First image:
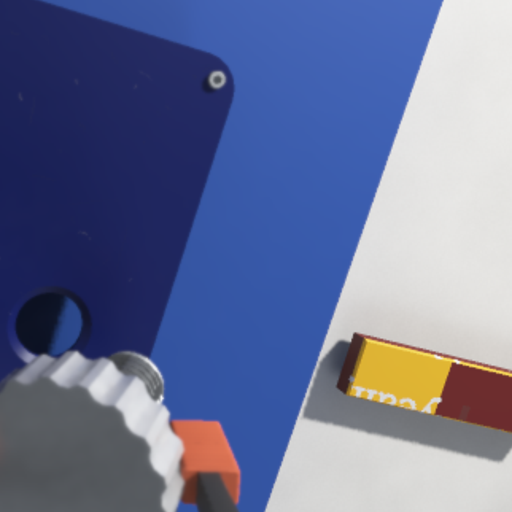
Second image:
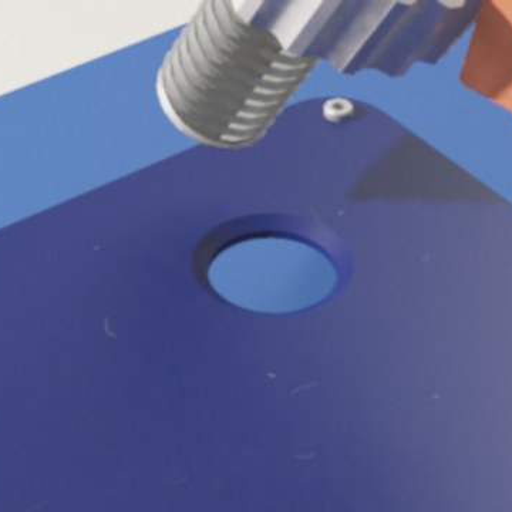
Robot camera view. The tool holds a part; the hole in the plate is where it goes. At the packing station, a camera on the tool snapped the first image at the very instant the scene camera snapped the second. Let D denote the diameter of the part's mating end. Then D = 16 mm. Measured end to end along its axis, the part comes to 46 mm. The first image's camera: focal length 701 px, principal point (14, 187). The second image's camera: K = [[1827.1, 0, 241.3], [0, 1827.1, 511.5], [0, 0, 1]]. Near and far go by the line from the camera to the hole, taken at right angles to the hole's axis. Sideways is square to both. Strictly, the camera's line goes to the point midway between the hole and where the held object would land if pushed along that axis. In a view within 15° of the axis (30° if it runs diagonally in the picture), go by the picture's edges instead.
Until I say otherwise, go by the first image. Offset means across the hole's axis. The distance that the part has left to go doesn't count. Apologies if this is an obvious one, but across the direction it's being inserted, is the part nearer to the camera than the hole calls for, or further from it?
further
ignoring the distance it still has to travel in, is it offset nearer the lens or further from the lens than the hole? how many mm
further from the lens, 16.2 mm
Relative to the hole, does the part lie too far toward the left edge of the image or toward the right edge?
It lies too far toward the right edge.
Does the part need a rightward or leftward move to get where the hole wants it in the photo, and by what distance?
Leftward, 11.2 mm
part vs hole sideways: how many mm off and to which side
11.2 mm, right
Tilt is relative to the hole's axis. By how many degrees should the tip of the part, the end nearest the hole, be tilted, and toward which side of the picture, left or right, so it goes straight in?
27° to the left
